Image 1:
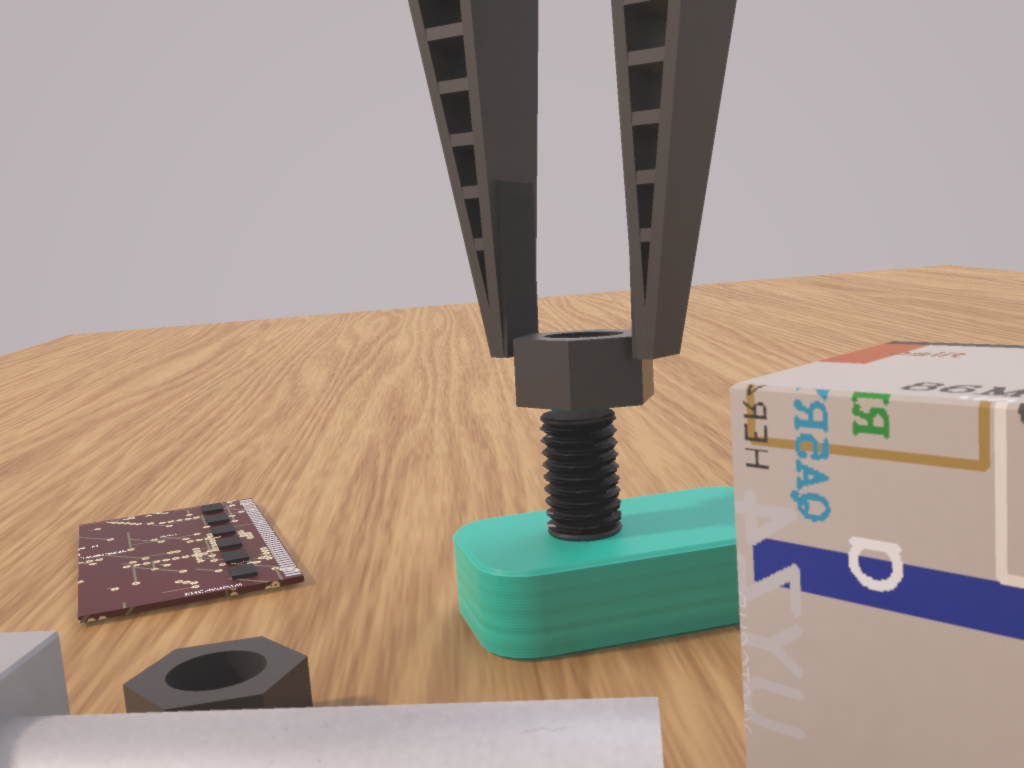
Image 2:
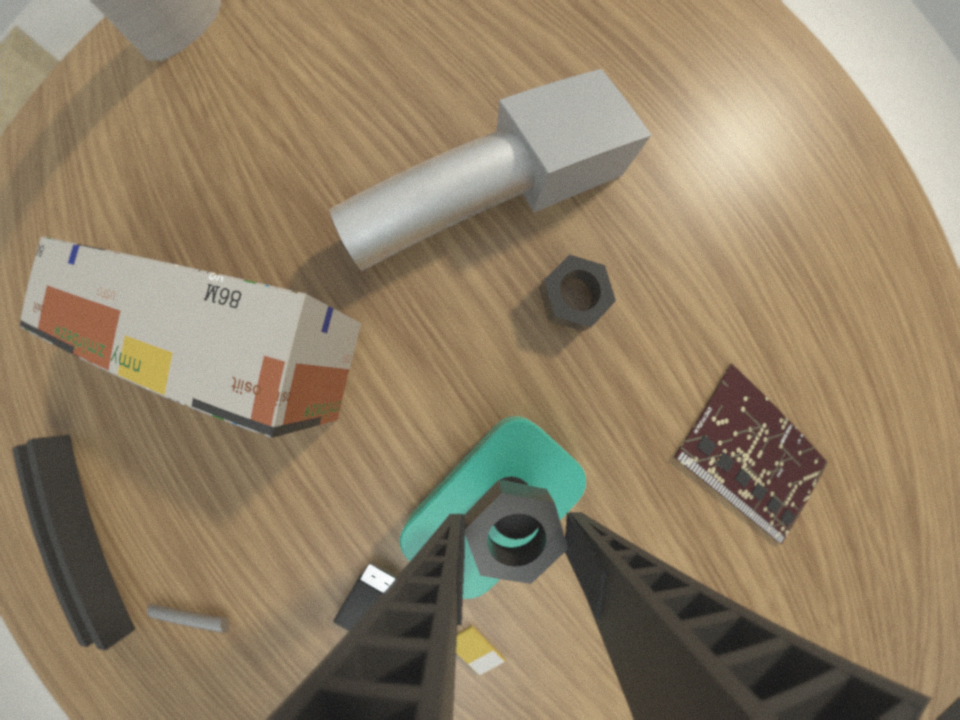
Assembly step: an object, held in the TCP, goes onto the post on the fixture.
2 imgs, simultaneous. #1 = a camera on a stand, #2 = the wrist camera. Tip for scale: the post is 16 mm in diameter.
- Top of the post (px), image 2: (517, 517)
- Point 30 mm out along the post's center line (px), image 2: (530, 555)
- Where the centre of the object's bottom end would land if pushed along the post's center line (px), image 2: (511, 520)
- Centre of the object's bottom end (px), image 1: (586, 401)
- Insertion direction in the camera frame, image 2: [-0.02, 0.05, 1.00]
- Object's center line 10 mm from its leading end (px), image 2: (515, 535)
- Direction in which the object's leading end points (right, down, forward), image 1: [0.05, 0.99, 0.11]
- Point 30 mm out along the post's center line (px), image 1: (567, 265)
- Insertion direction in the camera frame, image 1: [0.07, 0.99, 0.15]
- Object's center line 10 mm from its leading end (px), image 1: (584, 352)
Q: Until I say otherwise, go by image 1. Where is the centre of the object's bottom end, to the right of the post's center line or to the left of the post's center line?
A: Right
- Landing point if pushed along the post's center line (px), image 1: (587, 412)
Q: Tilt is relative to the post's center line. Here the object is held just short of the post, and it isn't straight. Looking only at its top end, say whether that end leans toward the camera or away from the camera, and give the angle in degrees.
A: Away from the camera, 2°
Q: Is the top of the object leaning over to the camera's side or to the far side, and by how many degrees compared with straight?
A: To the far side, 2 degrees.
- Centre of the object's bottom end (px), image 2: (512, 522)
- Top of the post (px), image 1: (577, 412)
